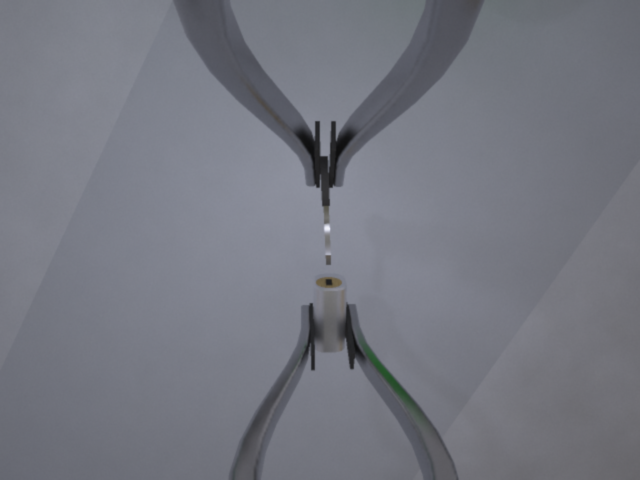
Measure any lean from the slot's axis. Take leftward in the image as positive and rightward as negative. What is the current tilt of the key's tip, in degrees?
-3°
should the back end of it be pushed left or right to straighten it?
right
